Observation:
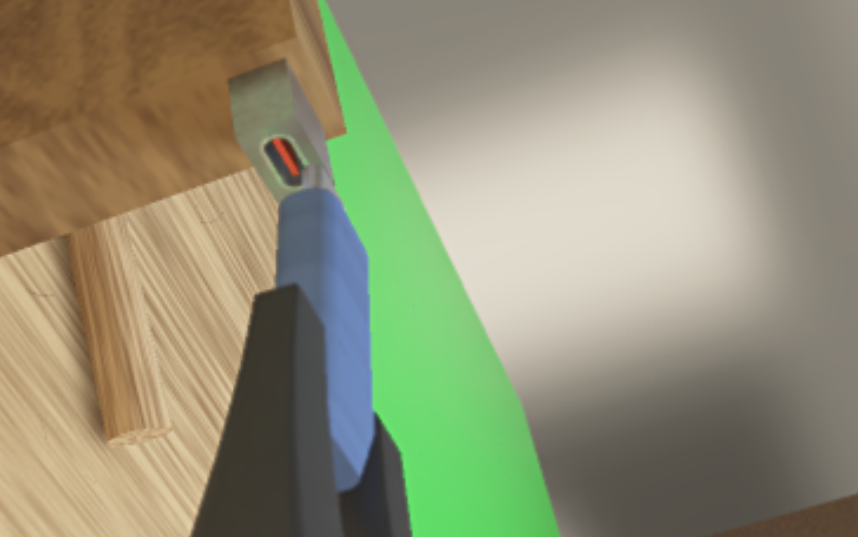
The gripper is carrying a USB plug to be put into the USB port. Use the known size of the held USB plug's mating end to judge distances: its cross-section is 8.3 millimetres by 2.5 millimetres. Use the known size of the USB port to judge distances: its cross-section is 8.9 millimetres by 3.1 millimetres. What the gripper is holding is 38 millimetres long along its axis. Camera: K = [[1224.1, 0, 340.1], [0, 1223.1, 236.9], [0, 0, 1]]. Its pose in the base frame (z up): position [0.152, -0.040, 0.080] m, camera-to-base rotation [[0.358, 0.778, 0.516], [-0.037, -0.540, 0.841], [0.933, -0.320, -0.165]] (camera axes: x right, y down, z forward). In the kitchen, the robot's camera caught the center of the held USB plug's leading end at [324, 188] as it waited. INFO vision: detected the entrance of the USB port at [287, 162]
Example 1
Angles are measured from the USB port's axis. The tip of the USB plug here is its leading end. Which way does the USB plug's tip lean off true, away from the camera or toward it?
Away
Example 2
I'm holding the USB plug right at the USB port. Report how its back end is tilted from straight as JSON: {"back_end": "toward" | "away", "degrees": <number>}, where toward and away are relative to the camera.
{"back_end": "toward", "degrees": 9}
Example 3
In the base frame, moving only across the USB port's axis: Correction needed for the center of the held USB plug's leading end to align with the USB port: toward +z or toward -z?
-z
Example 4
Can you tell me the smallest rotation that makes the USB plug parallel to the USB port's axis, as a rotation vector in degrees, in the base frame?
[-5, -2, 10]
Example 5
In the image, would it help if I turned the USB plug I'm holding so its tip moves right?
No
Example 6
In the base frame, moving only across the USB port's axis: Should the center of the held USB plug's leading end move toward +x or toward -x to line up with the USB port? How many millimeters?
2.3 mm -x
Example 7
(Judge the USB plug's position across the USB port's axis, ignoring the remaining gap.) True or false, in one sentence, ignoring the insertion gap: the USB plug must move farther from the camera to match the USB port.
False, it must not move farther from the camera.
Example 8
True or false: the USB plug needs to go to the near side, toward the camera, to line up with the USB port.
True
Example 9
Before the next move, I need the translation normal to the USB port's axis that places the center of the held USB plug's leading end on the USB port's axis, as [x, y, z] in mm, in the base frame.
[-2.3, -0.8, -3.1]
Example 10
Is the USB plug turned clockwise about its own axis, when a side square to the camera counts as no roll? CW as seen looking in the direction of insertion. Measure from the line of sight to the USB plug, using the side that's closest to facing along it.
no
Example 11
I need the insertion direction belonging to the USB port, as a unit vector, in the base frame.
[-0.33, 0.94, 0.00]
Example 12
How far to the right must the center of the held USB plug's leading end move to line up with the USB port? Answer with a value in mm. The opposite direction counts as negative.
-3.6
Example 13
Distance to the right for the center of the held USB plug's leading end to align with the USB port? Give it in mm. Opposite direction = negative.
-3.6
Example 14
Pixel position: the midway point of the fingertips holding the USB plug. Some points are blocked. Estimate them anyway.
[332, 373]
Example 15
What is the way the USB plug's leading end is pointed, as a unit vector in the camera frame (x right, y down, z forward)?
[-0.01, -0.69, 0.73]
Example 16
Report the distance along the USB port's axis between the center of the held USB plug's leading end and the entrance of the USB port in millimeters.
3.4 mm
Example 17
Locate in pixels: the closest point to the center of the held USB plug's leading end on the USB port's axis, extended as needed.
[290, 184]
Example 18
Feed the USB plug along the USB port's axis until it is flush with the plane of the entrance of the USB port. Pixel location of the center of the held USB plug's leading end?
[319, 166]
